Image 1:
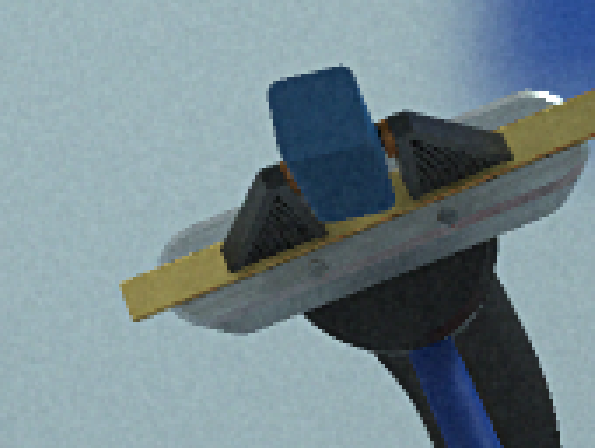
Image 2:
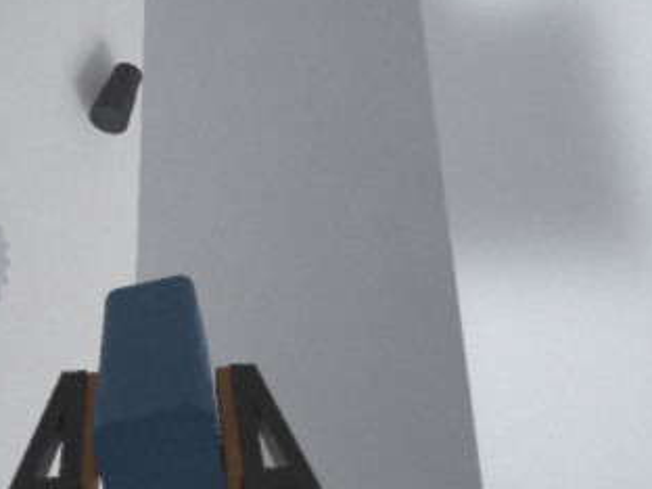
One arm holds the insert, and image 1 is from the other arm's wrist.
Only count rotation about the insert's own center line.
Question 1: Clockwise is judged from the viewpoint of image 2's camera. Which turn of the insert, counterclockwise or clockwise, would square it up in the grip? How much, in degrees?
11 degrees clockwise

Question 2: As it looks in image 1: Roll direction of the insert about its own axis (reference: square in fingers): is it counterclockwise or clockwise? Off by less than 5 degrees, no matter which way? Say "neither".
clockwise

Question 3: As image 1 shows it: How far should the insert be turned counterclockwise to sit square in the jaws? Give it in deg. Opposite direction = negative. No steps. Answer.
11

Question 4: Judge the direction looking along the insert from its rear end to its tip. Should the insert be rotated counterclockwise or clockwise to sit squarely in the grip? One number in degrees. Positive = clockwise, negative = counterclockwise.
11
